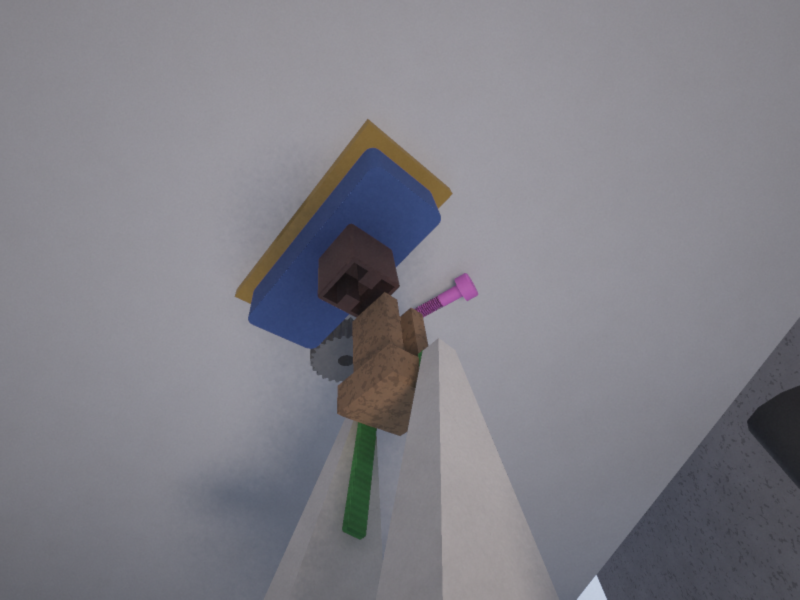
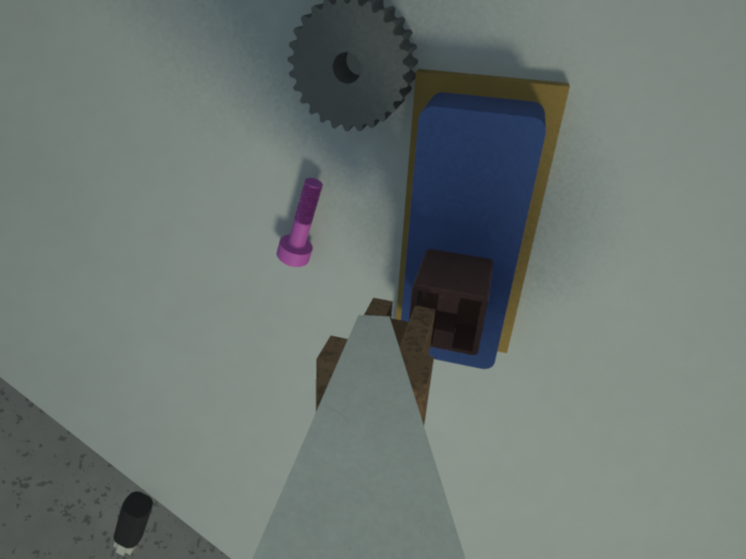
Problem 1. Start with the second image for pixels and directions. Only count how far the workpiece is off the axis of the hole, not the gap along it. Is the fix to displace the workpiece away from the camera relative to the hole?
No
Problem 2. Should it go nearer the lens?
Yes
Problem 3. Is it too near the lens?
No
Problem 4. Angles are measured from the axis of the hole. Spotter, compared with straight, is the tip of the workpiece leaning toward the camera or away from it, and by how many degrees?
Away from the camera, 4°
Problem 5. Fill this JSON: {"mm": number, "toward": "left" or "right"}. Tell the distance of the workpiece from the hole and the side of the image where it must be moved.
{"mm": 10.1, "toward": "right"}
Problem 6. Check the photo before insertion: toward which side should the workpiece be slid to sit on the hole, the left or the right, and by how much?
The right, 10.1 mm
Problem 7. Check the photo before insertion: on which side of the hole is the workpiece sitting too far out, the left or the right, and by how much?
The left, 10.1 mm
